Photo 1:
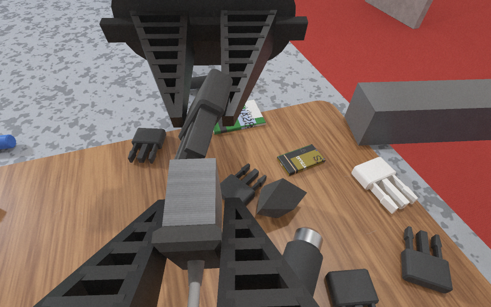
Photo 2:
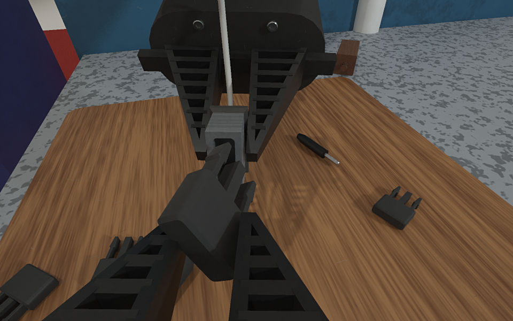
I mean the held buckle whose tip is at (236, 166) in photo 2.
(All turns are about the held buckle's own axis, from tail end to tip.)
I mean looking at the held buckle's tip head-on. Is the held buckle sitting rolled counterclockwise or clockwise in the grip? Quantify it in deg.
clockwise, 28.7 degrees
